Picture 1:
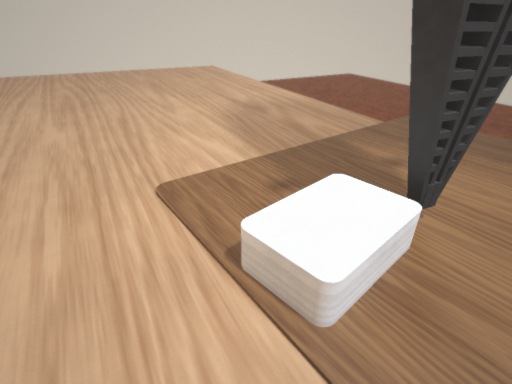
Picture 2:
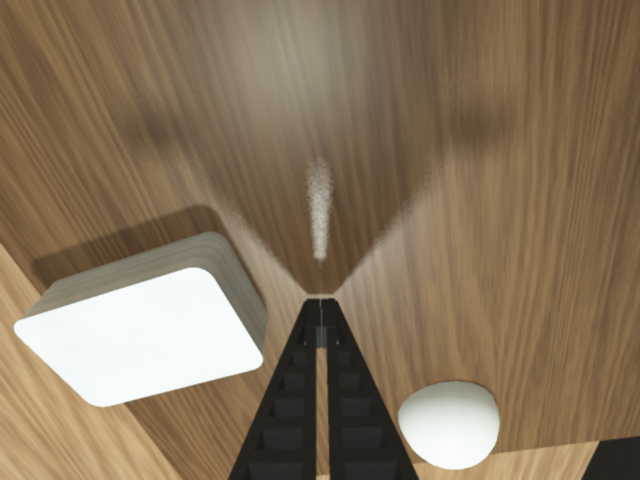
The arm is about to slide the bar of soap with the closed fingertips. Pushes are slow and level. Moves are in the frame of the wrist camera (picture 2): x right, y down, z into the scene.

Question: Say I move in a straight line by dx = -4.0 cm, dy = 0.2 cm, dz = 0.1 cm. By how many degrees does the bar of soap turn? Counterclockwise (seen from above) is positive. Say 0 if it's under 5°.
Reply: 0

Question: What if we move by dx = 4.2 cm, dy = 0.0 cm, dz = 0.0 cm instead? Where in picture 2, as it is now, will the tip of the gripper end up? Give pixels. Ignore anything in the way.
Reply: (423, 308)

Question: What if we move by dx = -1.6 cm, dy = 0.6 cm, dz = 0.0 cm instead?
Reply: (281, 321)
